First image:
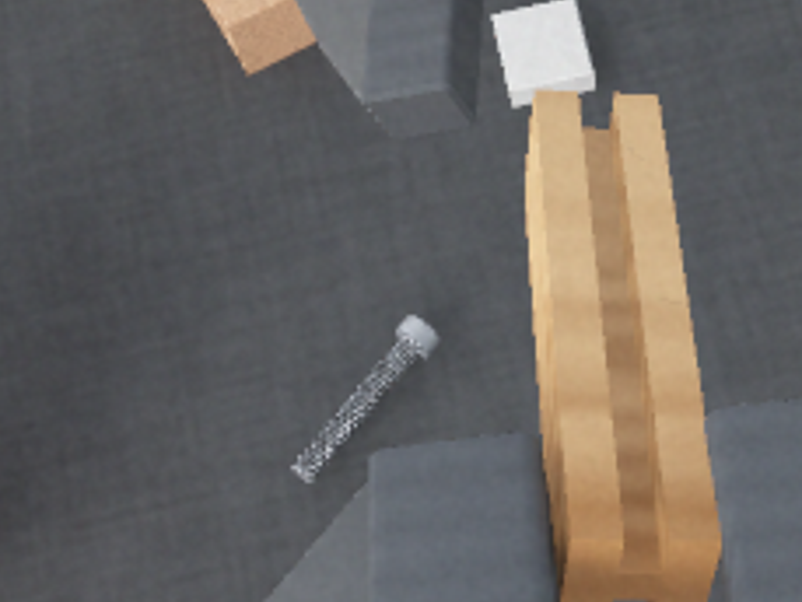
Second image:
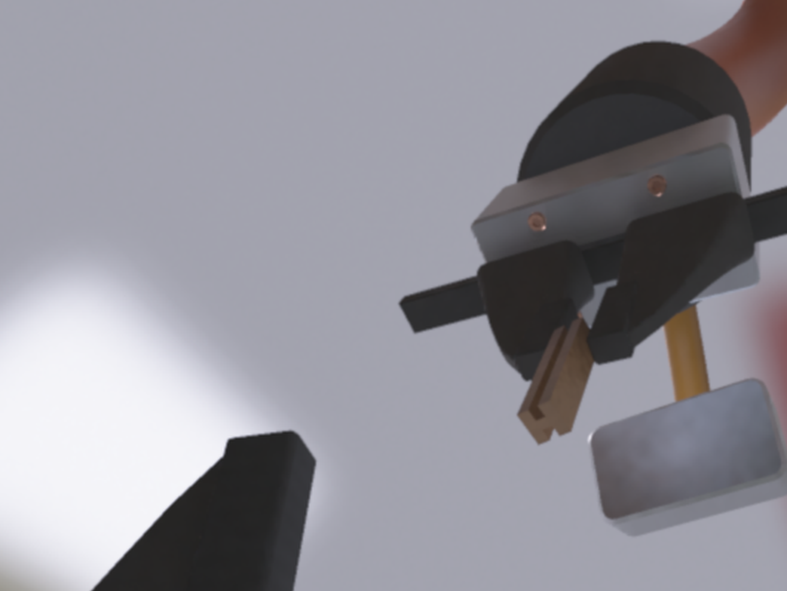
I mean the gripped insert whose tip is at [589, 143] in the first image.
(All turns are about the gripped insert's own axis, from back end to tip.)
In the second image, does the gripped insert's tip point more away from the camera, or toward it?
Toward
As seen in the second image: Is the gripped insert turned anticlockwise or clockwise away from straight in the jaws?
Anticlockwise
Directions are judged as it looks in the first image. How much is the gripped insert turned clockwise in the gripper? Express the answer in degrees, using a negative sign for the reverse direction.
11
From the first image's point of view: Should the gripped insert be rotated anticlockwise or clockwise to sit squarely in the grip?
Anticlockwise
